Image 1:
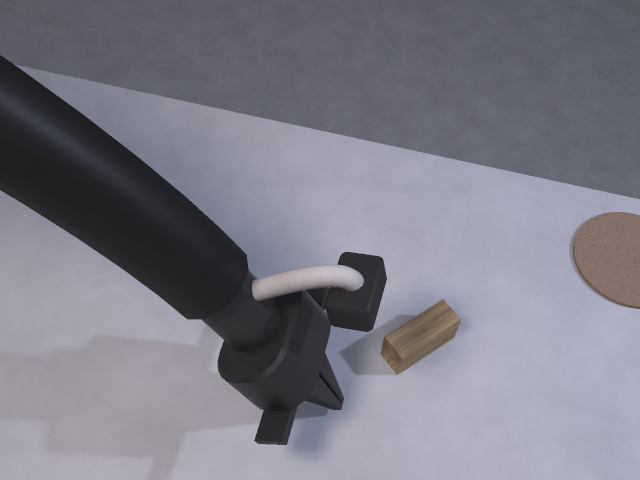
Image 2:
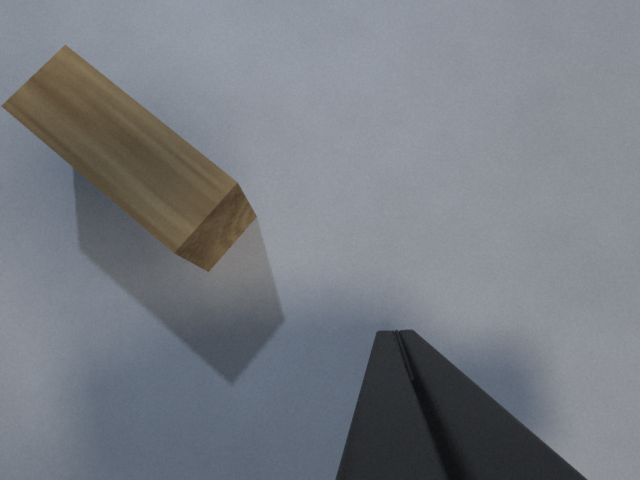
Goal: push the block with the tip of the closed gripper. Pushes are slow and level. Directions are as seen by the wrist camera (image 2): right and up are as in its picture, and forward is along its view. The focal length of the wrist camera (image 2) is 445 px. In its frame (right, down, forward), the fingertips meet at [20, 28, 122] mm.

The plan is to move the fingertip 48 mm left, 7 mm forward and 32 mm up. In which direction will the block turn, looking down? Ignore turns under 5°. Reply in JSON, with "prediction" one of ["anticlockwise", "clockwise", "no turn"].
{"prediction": "no turn"}
